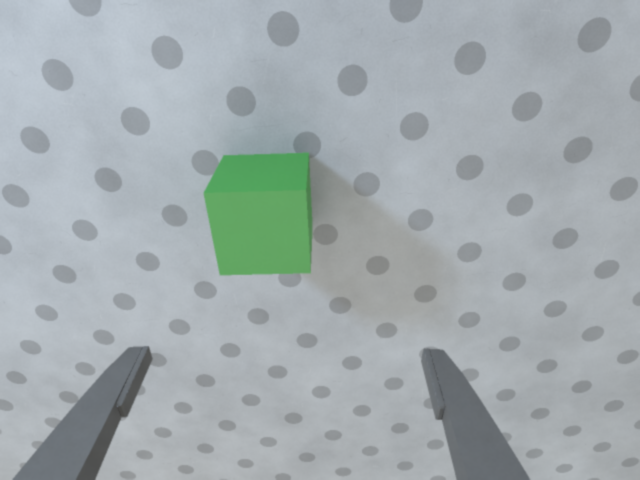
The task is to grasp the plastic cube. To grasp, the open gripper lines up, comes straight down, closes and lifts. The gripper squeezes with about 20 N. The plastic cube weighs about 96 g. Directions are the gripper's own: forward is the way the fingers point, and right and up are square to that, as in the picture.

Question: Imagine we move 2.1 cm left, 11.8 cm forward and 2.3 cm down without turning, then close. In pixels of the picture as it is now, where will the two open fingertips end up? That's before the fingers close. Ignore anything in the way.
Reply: [194, 220] and [338, 221]

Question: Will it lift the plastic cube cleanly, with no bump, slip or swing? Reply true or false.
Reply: true

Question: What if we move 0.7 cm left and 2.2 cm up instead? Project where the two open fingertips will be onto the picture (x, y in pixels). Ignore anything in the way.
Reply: [109, 293] and [407, 295]

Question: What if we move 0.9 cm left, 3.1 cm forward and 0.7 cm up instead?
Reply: [150, 271] and [380, 272]

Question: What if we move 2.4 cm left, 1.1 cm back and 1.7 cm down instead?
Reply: [70, 419] and [341, 421]

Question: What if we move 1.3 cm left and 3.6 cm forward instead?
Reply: [149, 276] and [366, 278]

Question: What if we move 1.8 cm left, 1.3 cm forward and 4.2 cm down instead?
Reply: [137, 405] and [351, 406]

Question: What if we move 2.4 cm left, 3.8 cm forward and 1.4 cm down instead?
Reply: [129, 303] and [335, 305]

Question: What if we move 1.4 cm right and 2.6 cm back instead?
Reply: [173, 432] and [500, 435]

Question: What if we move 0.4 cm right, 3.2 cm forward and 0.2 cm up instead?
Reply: [192, 280] and [416, 282]
